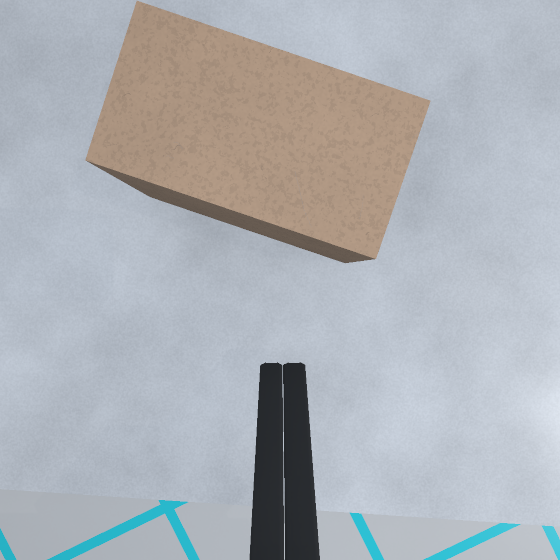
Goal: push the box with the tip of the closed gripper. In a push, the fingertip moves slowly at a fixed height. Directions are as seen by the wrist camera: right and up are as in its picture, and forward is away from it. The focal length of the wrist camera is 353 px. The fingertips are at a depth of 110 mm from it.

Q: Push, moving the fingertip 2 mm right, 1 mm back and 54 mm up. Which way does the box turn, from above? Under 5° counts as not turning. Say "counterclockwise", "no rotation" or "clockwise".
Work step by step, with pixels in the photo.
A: The push goes from (282, 377) to (290, 205).
In the photo, it goes mostly up.
The center of mass is at (262, 158). Projected to the push's height, it's at (263, 165).
The push's line passes right of the center of mass.
Pushing up, right of the center of mass, turns it counterclockwise.
Answer: counterclockwise

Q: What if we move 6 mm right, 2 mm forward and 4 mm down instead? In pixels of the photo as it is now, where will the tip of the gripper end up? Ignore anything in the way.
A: (302, 389)
